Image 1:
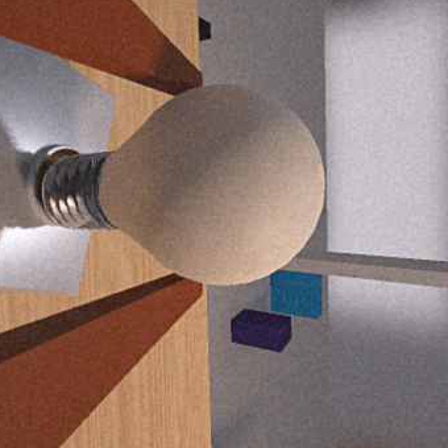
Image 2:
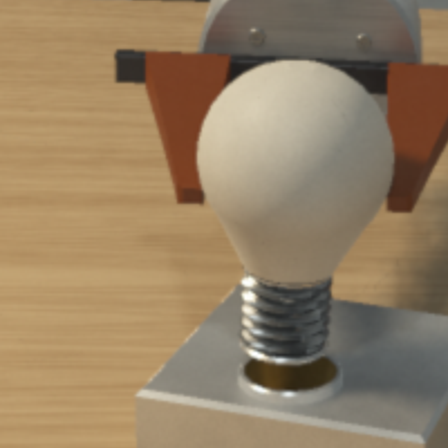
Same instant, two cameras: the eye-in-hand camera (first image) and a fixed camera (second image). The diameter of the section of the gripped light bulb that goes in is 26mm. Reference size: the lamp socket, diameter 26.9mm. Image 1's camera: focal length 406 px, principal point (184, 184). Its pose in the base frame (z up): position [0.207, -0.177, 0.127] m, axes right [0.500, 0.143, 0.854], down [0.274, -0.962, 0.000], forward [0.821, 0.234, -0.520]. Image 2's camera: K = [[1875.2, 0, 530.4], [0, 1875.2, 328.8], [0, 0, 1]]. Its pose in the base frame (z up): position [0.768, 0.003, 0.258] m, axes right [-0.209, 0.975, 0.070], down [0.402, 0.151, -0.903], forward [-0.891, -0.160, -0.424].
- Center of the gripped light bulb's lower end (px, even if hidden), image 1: (69, 192)
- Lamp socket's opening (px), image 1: (68, 185)
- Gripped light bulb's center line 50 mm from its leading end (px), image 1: (196, 185)
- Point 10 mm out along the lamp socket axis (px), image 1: (88, 185)
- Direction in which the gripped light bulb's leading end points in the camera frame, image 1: [-0.86, 0.05, 0.51]
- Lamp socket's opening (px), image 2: (290, 370)
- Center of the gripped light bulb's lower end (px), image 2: (283, 346)
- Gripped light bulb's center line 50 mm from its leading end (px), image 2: (294, 185)
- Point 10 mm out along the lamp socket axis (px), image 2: (291, 338)
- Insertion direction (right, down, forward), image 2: [-0.07, 0.90, 0.42]
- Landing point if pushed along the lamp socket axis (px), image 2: (283, 363)
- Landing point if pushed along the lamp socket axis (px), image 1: (59, 192)
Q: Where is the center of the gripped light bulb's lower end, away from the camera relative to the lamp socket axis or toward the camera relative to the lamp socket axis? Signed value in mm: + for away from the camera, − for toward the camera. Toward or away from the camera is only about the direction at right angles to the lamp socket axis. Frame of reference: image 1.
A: -4.2
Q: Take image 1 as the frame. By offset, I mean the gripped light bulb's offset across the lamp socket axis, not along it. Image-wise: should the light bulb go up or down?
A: Up
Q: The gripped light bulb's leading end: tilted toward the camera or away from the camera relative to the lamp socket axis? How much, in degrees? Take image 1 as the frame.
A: Toward, 1°
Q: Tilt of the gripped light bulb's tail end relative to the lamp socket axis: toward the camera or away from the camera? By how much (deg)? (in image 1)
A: Away, 1°
